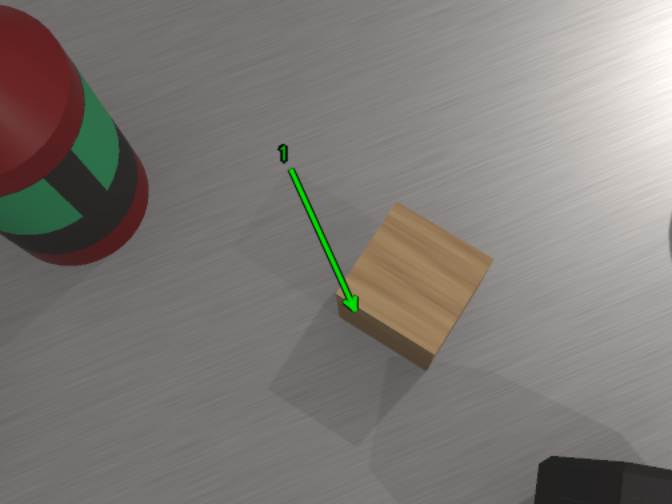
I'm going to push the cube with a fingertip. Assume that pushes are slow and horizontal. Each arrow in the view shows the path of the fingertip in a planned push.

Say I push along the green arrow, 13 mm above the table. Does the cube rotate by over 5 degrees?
Yes
